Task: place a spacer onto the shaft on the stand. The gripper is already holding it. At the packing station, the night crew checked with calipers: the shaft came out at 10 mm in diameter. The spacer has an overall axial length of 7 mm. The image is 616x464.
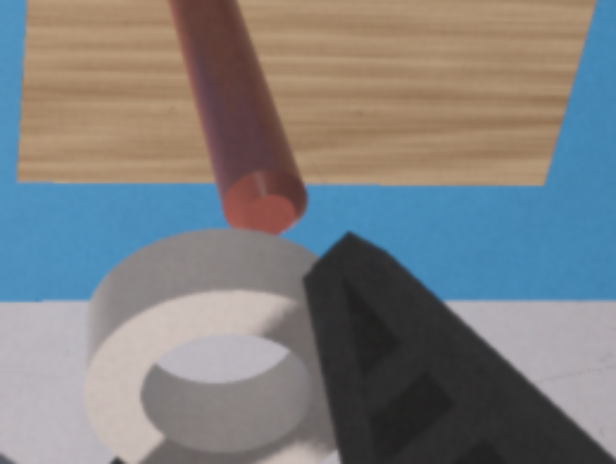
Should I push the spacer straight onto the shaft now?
Not yet. Tilt the spacer's tail end 5.0 deg right, pivoting on its leading end. Move the spacer 8 mm right and 14 mm to the far side. Then push it straight on.
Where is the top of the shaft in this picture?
[269, 216]
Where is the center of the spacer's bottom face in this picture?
[218, 326]
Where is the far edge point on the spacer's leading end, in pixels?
[245, 415]
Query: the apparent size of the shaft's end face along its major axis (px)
52
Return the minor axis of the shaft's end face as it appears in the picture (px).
40
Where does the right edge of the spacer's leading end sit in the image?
[352, 302]
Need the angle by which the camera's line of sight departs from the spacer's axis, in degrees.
48.4
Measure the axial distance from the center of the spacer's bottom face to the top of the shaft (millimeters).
26
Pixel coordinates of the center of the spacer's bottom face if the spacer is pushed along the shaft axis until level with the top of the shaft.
[176, 141]
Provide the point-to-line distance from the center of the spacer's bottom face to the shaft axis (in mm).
16
